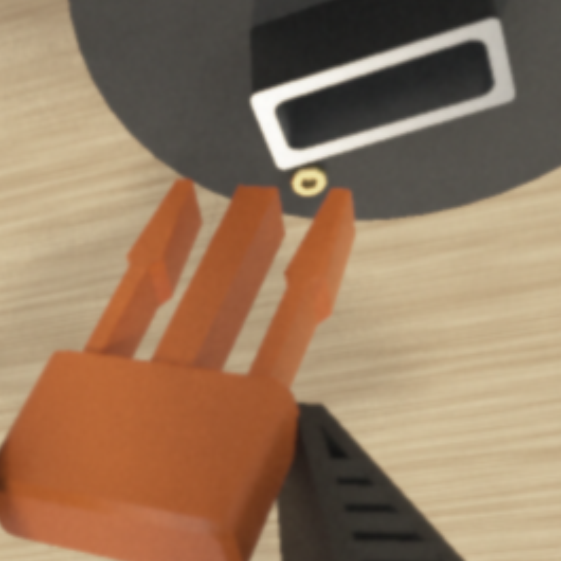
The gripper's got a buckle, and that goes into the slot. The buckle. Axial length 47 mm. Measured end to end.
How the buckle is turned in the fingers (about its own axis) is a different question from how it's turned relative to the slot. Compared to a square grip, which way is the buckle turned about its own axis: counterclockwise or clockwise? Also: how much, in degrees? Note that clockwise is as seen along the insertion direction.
Counterclockwise, 19 degrees
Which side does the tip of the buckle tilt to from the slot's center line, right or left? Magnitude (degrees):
Right, 20 degrees
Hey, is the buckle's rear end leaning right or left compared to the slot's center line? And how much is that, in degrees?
Left, 20 degrees
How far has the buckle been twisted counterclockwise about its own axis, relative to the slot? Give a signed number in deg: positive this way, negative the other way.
-9
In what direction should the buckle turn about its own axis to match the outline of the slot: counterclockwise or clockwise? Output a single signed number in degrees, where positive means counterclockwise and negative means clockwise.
9
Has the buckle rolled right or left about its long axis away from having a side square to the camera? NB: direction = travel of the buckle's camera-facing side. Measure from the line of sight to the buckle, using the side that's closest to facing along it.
Left
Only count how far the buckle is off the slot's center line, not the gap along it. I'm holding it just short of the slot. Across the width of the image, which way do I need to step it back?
To the right.
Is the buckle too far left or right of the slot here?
left
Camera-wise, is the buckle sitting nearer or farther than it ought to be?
farther
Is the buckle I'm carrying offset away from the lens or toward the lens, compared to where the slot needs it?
It's offset away from the lens.
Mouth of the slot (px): (381, 98)
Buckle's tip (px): (263, 207)
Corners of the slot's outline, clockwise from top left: (268, 103), (484, 34), (497, 92), (289, 155)
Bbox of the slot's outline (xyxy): [268, 34, 497, 155]
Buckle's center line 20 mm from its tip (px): (202, 333)
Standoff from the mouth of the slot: 14.6 mm
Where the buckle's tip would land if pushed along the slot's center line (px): (260, 123)
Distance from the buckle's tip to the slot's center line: 14.1 mm
